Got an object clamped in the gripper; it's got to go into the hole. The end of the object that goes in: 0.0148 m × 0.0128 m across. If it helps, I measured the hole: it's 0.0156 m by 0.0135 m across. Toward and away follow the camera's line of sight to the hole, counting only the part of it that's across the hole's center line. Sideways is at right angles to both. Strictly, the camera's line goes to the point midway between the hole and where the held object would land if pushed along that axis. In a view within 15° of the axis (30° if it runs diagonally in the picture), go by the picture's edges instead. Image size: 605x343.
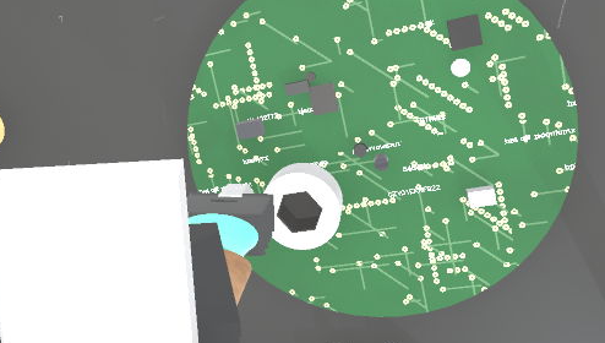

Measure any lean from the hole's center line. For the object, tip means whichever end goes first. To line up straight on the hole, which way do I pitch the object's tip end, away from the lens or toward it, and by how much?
Toward the lens, 4°

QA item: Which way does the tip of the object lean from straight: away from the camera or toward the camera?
The tip leans 4° away from the camera.
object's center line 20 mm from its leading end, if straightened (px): (225, 221)
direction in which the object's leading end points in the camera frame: [0.21, -0.17, 0.96]
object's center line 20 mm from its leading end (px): (227, 218)
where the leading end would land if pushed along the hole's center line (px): (239, 200)
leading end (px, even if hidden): (239, 201)
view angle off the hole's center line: 21°
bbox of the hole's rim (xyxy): [278, 192, 320, 231]
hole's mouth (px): (299, 212)

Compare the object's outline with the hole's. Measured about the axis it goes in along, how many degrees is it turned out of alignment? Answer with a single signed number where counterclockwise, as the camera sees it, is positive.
-11 degrees

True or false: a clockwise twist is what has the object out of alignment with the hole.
True
